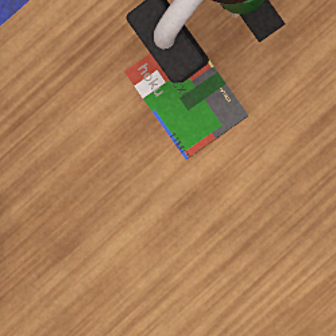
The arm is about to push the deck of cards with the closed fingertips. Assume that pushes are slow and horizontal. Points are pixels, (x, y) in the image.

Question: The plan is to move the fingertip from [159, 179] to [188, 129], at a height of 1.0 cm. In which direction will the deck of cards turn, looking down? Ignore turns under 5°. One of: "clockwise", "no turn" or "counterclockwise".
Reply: counterclockwise
